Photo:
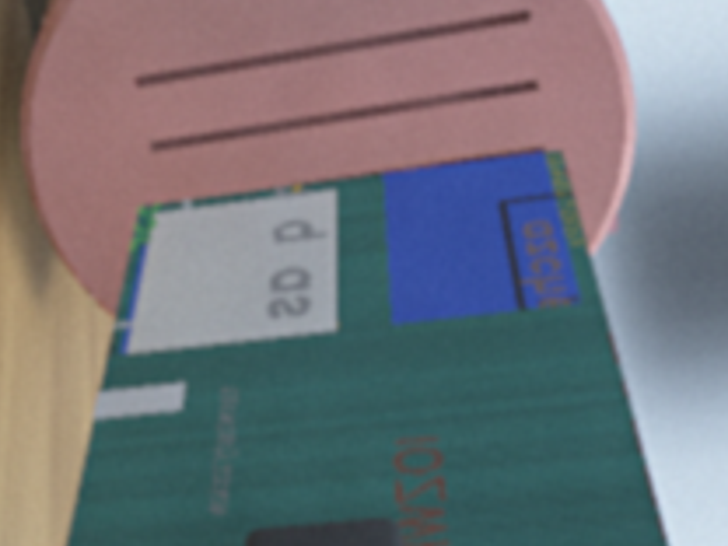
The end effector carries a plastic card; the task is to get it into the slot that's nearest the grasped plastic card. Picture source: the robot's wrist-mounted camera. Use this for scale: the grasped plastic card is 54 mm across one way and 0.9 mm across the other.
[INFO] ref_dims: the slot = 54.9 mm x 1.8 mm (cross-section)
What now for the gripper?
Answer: Swing the plastic card's back end 2° to the right, pivoting on its tip. Move the plastic card 2.3 mm further from the camera. Then guide it straight in.
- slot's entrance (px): [340, 116]
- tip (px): [344, 180]
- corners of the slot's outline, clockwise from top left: [154, 141], [532, 80], [534, 91], [157, 151]
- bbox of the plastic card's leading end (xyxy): [149, 150, 551, 209]
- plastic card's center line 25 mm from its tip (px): [346, 297]
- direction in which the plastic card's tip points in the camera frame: [0.11, -0.49, 0.86]
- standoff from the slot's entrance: 21.6 mm
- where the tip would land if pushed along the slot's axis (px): [337, 102]
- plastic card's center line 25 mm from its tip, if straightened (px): [355, 293]
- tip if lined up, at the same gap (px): [348, 195]
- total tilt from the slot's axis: 3°
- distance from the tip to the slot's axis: 2.3 mm
